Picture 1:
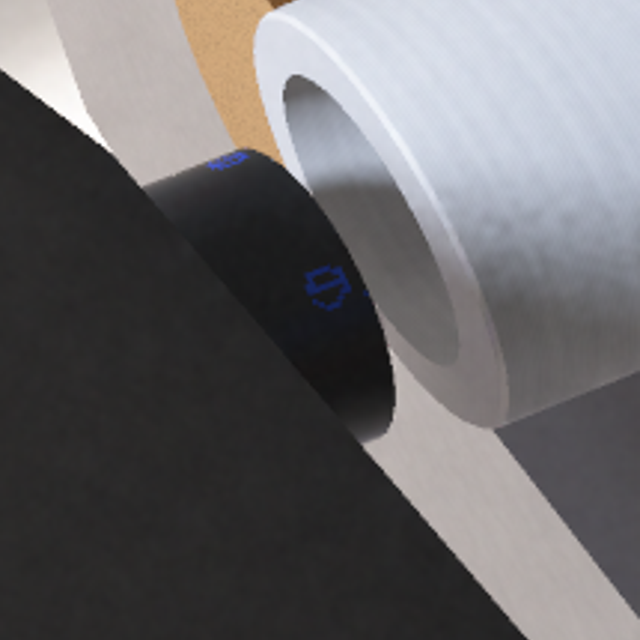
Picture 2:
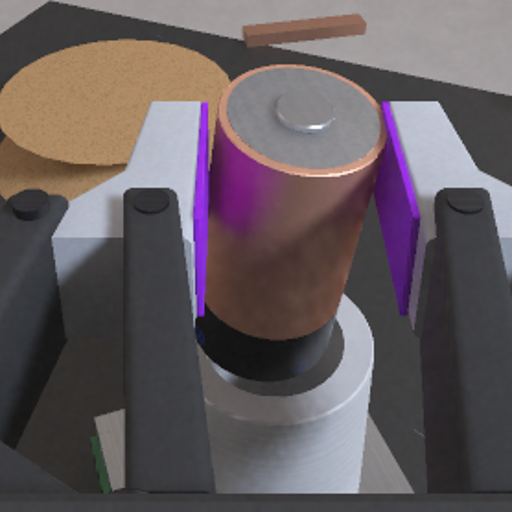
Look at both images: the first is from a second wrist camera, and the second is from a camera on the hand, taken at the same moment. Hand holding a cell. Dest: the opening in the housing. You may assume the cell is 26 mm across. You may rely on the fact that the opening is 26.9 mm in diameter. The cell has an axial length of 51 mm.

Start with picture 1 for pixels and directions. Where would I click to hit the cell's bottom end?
(304, 290)
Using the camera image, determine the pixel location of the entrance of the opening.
(364, 218)
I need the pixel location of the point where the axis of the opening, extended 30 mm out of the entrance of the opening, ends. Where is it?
(34, 362)
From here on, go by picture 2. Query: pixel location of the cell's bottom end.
(260, 320)
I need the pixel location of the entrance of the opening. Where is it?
(274, 338)
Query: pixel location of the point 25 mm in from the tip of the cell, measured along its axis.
(280, 228)
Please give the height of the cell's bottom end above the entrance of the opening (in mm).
7.2
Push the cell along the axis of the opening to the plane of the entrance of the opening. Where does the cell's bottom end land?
(260, 347)
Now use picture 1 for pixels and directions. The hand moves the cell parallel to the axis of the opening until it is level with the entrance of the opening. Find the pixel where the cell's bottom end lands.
(386, 255)
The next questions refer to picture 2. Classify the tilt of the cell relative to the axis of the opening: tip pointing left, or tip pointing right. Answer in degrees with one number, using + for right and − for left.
-7
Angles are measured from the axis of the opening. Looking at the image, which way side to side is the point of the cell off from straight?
Left
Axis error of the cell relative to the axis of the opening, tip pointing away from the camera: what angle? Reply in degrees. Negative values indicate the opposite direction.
6
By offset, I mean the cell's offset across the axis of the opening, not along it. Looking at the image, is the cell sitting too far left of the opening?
Yes
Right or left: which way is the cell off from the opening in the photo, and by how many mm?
Left, 2.6 mm
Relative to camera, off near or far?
Near
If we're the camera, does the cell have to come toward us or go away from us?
away from us
